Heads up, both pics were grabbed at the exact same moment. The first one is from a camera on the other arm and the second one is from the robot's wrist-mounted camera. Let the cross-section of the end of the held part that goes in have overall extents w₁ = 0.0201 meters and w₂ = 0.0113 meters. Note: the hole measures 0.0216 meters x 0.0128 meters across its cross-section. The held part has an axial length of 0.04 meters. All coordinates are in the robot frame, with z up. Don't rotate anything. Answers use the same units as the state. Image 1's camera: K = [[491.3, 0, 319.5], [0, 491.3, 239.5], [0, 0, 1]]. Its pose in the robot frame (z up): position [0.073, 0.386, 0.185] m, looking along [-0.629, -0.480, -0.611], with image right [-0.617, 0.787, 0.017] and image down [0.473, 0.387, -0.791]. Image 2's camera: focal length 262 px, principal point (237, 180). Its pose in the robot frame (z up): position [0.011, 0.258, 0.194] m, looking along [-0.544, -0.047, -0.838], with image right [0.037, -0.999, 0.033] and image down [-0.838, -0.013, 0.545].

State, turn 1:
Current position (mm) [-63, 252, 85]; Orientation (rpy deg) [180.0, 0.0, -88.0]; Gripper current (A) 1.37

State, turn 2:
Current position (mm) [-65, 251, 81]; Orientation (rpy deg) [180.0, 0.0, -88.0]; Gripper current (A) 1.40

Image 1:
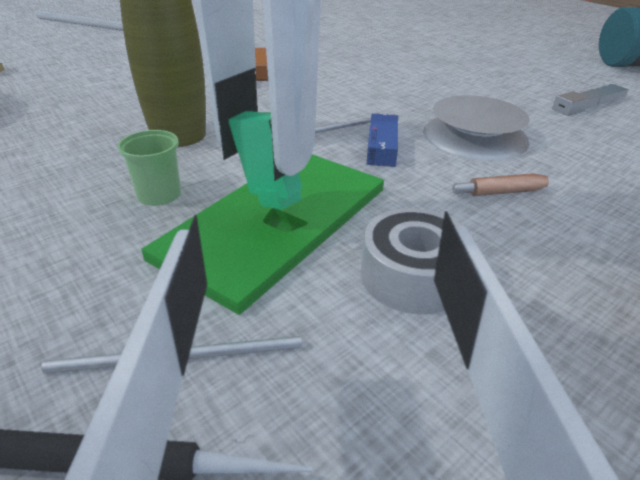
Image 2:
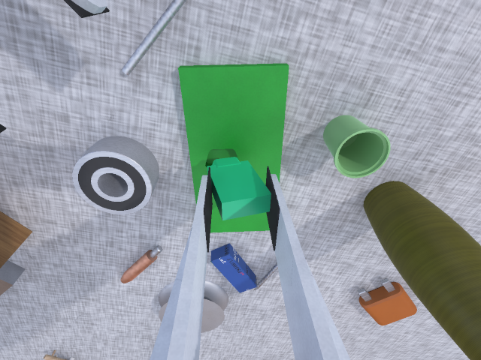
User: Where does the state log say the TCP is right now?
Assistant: [-65, 251, 81]
